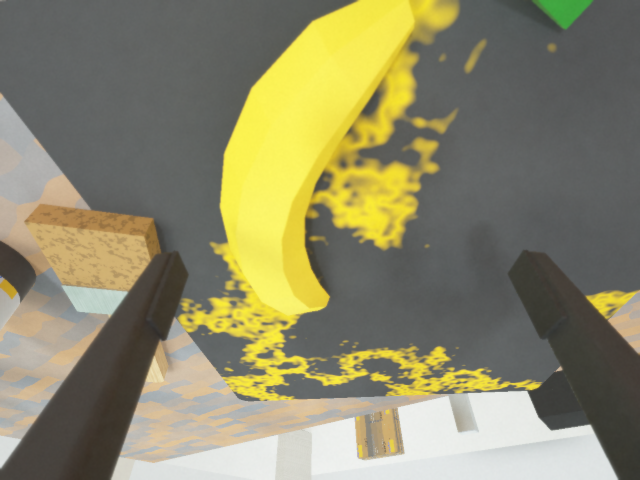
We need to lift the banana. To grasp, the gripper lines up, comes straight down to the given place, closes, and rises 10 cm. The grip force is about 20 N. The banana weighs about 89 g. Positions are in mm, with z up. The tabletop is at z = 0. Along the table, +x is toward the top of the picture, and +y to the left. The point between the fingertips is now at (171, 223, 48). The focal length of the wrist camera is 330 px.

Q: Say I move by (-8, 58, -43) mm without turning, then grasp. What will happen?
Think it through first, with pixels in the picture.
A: Open fingertips: (82, 197) and (329, 197)
Their height above the table: 4 mm
Way in: clear.
The fingers overlap it by 25 mm from their tips.
Width at the pads: 34 mm
Once gripped, the pads press on it head-on.
Weight: about 89 g
Center of mass: (284, 212), 9 mm horizontally from the middle of where it's gripped
The pads can hold that.
Answer: It's held firmly, and lifts cleanly.

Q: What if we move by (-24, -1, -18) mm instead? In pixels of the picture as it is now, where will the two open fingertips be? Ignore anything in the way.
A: (215, 267) and (473, 266)

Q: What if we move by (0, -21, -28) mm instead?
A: (260, 205) and (539, 204)
